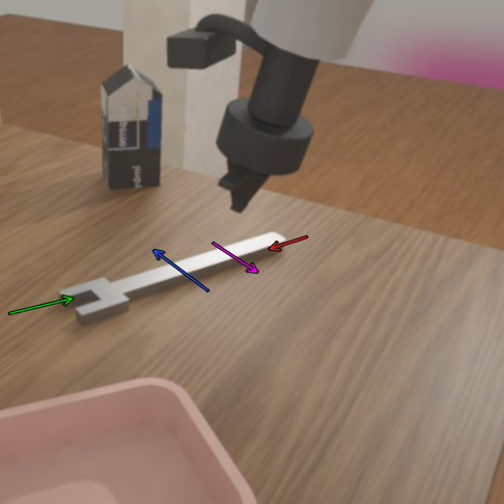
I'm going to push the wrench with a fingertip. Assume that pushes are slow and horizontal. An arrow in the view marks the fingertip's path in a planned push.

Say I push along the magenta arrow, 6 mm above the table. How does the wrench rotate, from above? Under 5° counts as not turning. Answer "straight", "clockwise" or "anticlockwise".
clockwise
